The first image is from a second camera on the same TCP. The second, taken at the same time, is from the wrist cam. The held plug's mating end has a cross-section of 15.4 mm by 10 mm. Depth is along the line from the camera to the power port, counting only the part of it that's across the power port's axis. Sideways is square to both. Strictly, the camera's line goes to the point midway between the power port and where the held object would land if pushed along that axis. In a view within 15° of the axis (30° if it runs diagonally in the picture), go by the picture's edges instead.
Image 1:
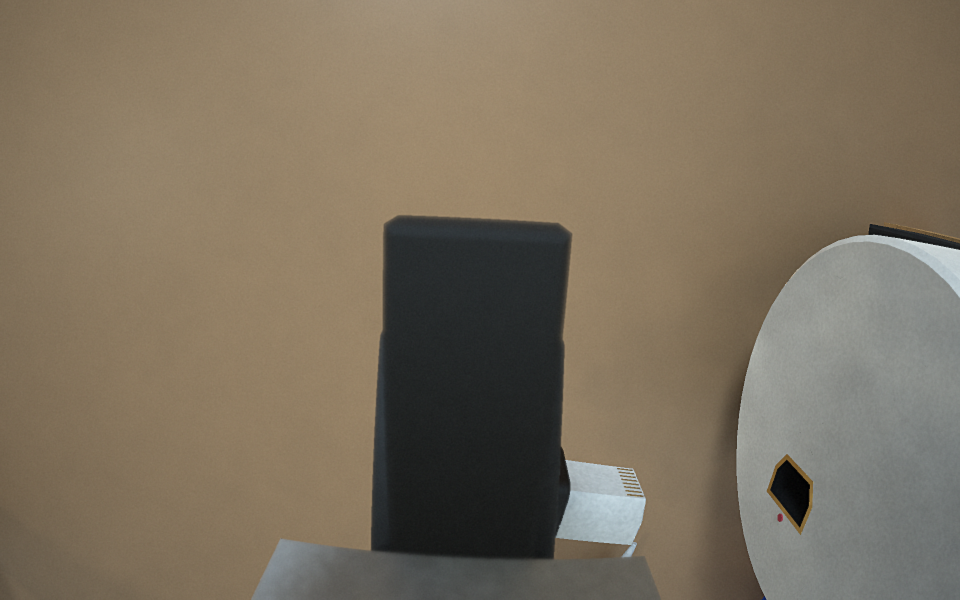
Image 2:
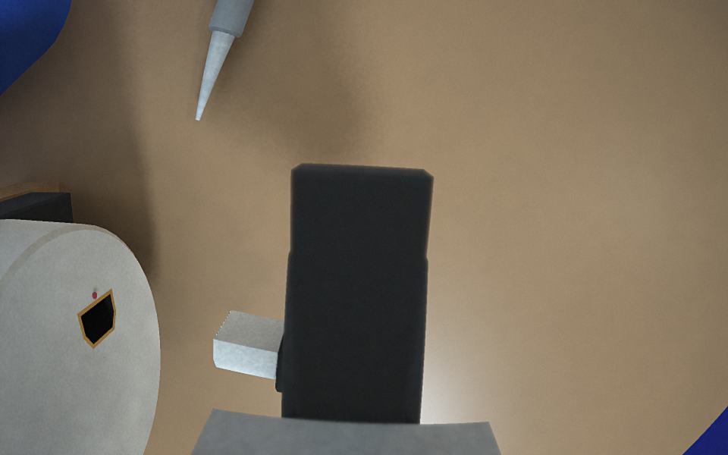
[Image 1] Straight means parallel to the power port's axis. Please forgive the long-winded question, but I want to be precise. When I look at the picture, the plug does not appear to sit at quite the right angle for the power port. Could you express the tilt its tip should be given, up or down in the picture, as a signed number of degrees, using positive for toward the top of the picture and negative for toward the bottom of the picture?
+7°

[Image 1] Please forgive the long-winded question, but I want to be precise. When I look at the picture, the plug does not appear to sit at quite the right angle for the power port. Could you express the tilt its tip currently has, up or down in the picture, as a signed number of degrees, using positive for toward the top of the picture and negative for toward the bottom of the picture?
-7°

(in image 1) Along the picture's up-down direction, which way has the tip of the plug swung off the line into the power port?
Downward

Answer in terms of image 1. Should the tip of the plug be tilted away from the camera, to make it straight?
No

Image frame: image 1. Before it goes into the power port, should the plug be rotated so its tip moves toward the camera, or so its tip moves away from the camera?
It should be rotated so its tip moves toward the camera.
